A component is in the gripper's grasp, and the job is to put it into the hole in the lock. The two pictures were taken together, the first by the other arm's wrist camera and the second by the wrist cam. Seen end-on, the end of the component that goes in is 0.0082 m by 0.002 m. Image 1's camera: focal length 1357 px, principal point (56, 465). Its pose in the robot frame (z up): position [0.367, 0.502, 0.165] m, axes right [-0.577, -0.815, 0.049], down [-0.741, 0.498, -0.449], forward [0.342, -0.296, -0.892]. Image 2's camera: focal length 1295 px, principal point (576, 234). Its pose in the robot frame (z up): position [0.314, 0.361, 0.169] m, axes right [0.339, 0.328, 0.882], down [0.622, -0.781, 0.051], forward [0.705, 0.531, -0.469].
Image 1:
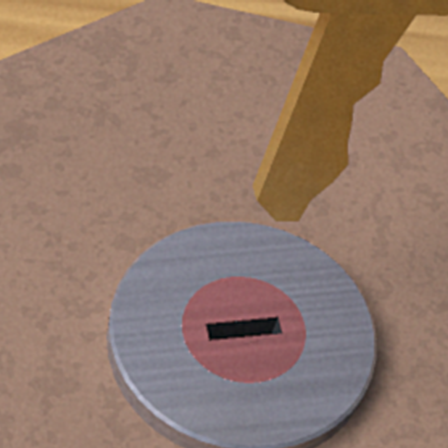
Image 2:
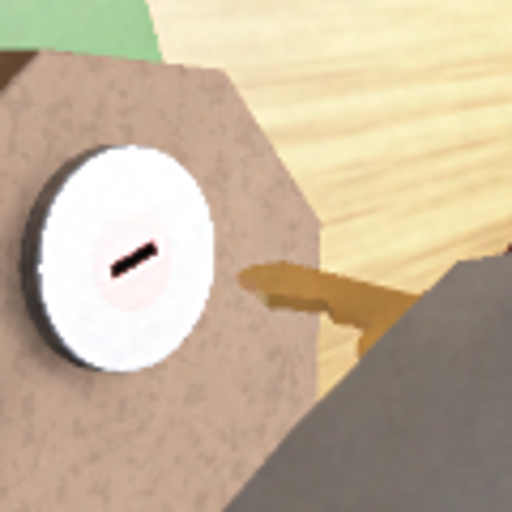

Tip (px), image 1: (285, 213)
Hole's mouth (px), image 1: (243, 328)
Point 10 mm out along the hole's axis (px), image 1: (259, 278)
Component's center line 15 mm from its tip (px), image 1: (333, 101)
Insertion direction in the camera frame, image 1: [-0.05, 0.45, 0.89]
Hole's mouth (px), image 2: (134, 259)
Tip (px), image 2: (245, 276)
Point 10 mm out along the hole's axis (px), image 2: (189, 263)
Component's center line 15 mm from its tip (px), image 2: (331, 300)
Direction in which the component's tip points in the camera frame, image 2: [-0.83, -0.17, 0.53]
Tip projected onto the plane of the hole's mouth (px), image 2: (131, 266)
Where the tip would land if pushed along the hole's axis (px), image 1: (249, 322)
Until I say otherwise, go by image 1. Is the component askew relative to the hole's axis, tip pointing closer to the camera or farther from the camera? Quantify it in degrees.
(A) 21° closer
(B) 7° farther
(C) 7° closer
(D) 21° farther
C
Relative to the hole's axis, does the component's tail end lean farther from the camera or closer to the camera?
Farther
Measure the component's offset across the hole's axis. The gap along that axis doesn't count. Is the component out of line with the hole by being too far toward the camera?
No
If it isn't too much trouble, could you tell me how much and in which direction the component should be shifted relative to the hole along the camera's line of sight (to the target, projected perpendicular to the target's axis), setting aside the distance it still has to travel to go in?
1.0 mm toward the camera
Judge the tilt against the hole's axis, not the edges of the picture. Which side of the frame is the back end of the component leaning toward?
Right
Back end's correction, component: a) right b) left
b
